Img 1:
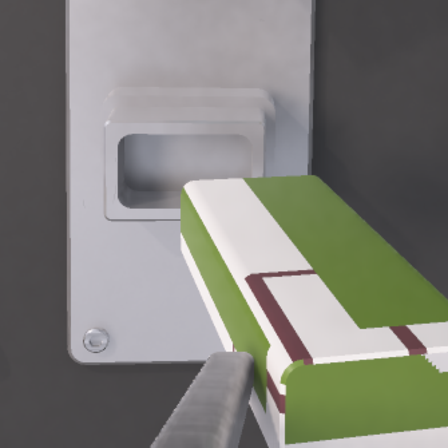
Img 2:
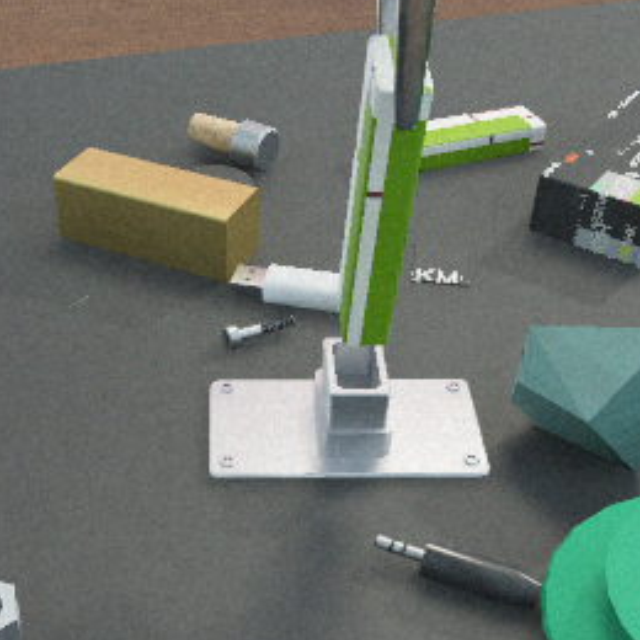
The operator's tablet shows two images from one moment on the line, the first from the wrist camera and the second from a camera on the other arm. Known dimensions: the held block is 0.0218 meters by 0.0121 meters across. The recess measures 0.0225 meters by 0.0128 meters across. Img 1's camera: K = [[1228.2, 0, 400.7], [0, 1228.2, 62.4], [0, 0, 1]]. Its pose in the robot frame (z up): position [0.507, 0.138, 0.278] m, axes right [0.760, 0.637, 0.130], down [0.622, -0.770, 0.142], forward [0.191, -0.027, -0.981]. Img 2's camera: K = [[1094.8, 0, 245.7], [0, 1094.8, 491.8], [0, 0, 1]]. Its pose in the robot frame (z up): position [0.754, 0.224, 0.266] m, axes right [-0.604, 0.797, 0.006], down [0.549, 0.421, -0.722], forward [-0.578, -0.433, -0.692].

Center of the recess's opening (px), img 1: [185, 171]
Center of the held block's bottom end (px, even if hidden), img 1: [253, 216]
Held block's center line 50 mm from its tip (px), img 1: [331, 325]
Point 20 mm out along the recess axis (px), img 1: [179, 201]
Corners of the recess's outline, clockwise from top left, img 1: [117, 133], [252, 134], [251, 208], [117, 208]
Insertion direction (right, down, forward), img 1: [-0.13, -0.14, 0.98]
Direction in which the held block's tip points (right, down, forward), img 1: [-0.29, -0.13, 0.95]
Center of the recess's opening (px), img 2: [356, 364]
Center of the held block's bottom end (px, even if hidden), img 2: [362, 317]
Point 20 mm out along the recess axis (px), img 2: [361, 307]
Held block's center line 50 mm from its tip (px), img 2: [385, 161]
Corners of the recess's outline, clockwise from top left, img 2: [331, 342], [374, 341], [382, 388], [337, 388]
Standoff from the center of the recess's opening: 24 mm
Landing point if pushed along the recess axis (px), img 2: [355, 388]
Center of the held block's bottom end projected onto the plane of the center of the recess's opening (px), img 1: [251, 178]
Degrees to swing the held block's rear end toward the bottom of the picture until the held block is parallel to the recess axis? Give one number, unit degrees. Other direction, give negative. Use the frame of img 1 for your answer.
1
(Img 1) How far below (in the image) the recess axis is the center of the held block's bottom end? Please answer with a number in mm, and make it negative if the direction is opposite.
2
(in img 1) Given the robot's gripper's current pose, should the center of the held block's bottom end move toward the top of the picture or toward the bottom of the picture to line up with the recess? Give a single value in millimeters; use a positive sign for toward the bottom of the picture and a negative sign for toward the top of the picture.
-2
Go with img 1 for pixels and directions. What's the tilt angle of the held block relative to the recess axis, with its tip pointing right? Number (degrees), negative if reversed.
-9
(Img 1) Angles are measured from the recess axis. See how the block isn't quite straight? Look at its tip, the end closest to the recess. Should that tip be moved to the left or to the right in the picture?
Right
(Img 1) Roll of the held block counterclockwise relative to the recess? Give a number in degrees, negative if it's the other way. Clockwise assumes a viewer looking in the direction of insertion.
1
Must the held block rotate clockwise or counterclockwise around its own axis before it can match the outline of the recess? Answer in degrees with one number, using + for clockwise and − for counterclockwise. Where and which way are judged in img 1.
1
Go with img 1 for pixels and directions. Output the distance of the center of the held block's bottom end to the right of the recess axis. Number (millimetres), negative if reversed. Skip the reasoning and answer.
11
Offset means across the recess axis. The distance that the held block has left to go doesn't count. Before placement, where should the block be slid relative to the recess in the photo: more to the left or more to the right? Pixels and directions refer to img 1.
It should be slid more to the left.
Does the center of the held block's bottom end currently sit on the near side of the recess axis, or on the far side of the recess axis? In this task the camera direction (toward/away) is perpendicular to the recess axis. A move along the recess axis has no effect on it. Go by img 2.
Near side
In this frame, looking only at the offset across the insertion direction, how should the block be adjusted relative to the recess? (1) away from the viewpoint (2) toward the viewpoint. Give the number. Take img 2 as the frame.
1
